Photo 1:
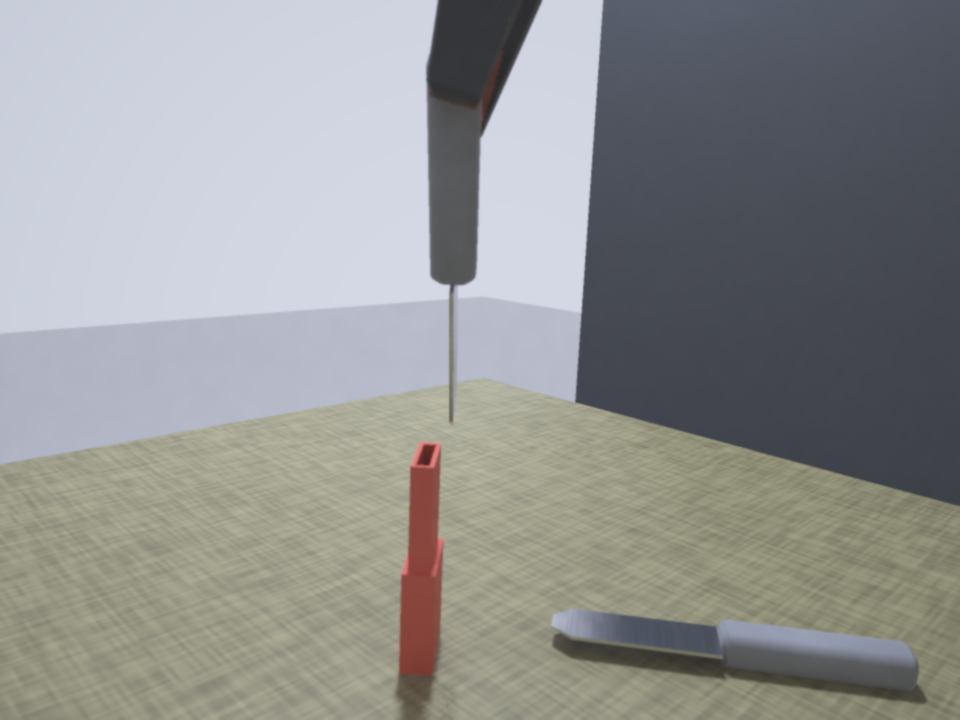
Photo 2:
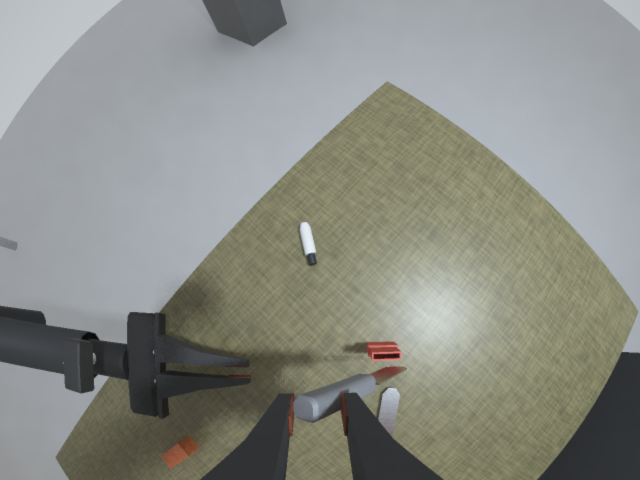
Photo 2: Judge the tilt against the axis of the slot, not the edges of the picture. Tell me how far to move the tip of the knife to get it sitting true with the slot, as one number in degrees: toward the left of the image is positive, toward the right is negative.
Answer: 29°
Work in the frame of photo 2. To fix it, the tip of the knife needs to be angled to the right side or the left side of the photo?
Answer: It needs to be angled to the left side.
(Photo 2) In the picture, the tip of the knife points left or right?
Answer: right
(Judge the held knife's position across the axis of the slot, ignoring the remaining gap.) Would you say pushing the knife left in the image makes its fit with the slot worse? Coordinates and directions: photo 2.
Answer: No
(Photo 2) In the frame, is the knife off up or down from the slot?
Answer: down
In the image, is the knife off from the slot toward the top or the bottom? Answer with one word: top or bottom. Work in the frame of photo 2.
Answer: bottom
